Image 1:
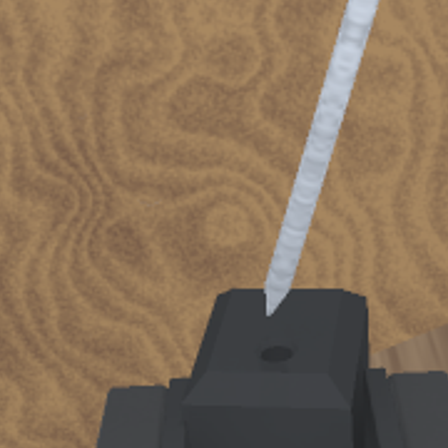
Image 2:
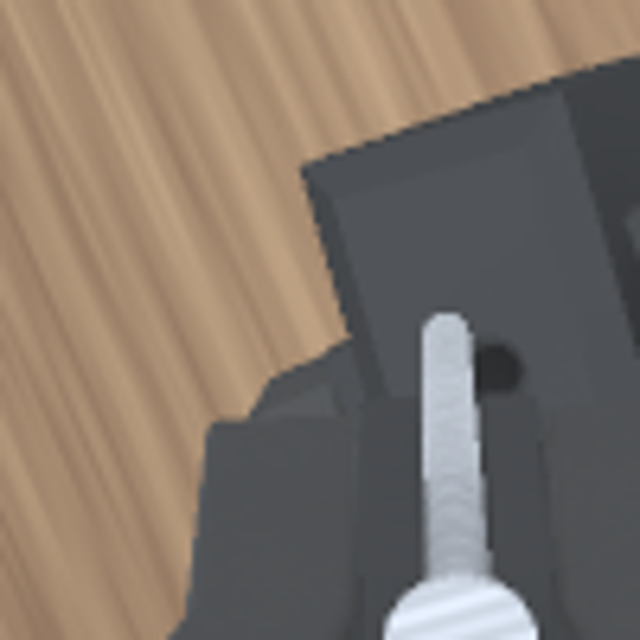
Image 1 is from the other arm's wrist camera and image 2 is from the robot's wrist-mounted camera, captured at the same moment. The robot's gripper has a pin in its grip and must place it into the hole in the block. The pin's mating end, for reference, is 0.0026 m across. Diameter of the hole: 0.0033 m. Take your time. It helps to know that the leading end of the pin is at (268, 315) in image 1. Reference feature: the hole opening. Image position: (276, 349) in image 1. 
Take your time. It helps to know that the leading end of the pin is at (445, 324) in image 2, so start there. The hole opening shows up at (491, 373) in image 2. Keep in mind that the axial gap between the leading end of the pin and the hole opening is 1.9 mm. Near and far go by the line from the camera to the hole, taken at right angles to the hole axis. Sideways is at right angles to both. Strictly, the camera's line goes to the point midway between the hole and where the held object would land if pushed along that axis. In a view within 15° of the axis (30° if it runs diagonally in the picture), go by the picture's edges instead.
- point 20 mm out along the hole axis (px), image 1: (262, 172)
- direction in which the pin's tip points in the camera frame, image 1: [-0.23, 0.77, 0.60]
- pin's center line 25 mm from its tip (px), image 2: (449, 403)
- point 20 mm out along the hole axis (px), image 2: (377, 442)
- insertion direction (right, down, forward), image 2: [0.32, -0.15, 0.93]
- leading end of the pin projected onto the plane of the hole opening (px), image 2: (455, 319)
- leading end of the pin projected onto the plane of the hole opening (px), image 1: (269, 330)
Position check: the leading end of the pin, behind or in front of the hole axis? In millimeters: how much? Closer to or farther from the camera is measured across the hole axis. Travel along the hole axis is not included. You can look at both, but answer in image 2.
0 mm
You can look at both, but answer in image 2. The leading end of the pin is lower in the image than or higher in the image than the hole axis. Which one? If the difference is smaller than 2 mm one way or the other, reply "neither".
higher
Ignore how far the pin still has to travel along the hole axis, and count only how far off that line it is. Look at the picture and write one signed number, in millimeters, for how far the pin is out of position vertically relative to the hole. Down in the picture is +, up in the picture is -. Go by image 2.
-4 mm
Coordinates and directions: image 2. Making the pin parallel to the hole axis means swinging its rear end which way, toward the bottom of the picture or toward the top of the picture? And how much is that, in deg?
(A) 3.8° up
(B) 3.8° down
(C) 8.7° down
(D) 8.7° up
D
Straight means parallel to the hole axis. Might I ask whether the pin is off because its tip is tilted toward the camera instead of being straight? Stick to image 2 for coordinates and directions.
No
